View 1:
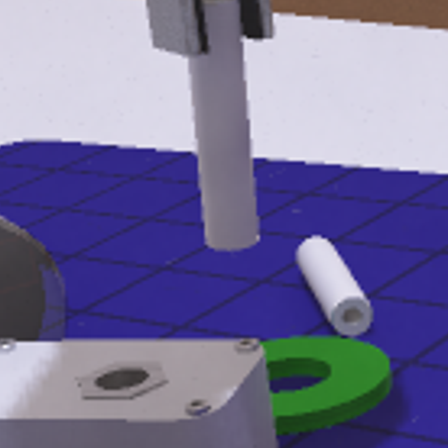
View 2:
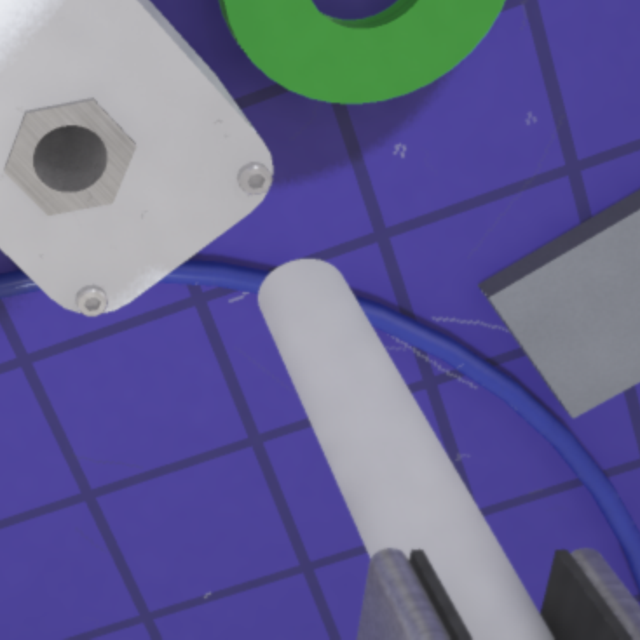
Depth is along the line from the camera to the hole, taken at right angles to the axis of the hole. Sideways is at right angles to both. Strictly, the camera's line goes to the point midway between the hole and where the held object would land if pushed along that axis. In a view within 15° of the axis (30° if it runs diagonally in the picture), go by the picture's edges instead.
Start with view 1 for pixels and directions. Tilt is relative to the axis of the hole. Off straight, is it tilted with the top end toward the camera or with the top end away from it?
Top toward
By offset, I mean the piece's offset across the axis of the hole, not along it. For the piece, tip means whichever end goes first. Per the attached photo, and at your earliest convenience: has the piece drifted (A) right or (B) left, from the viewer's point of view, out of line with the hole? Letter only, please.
A
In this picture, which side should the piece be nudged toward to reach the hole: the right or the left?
It should be nudged toward the left.
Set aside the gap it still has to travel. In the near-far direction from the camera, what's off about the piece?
It's too far from the camera.
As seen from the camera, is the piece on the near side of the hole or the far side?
far
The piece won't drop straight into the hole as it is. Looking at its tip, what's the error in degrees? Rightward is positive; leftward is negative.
-2.5°
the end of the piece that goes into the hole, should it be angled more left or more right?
right
